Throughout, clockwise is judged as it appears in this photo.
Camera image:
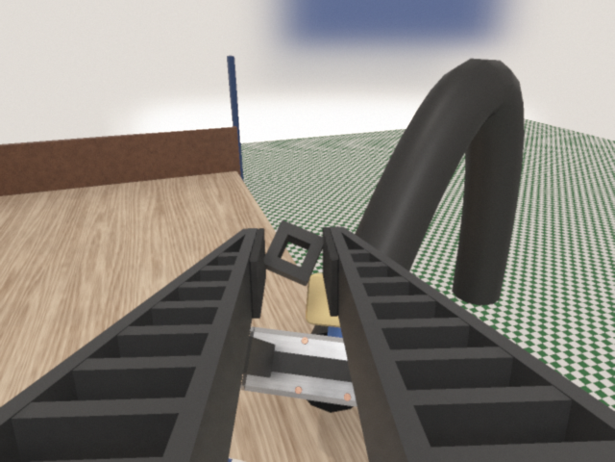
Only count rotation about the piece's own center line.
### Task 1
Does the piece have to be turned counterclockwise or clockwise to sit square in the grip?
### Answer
counterclockwise
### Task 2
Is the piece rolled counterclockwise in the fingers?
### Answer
no
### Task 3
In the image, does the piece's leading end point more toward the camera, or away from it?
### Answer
away
